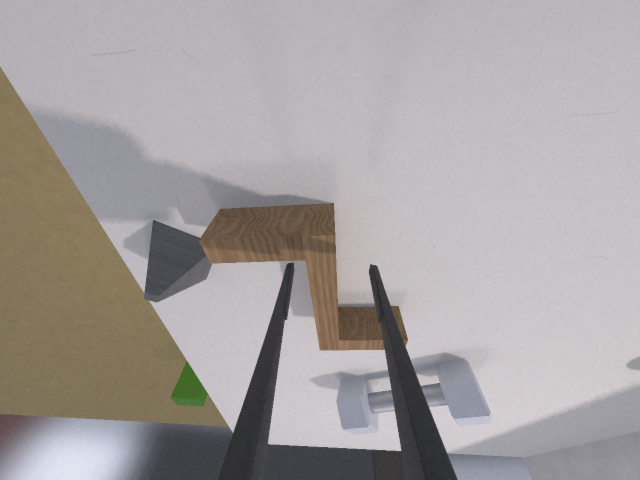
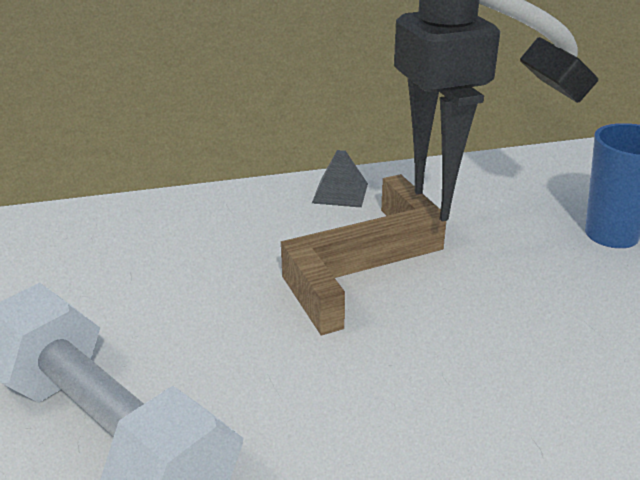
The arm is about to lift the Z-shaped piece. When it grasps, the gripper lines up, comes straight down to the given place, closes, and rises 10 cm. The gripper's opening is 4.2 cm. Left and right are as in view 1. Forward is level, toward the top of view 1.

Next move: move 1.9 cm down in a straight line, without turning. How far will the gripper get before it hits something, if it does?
About 1.0 cm
